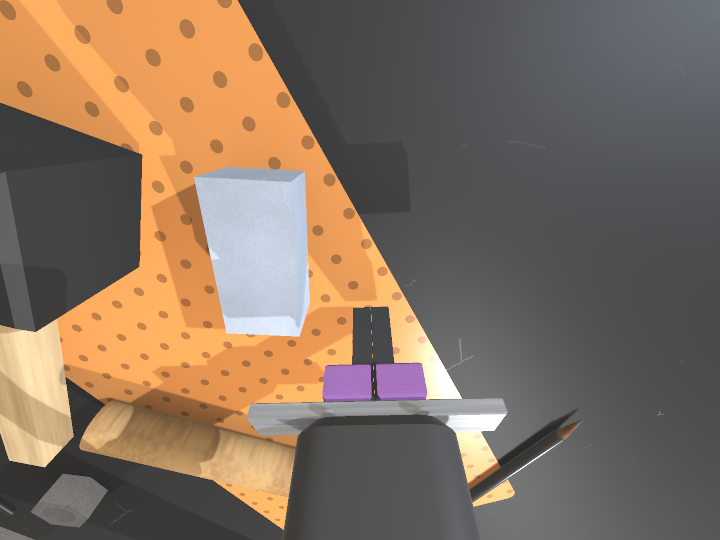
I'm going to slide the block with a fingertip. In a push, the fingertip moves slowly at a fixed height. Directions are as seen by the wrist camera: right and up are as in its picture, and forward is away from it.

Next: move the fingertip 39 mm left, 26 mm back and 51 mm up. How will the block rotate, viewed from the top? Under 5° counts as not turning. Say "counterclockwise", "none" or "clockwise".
counterclockwise

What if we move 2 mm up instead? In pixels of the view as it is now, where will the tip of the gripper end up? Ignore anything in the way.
(371, 312)

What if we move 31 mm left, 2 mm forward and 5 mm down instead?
(313, 325)
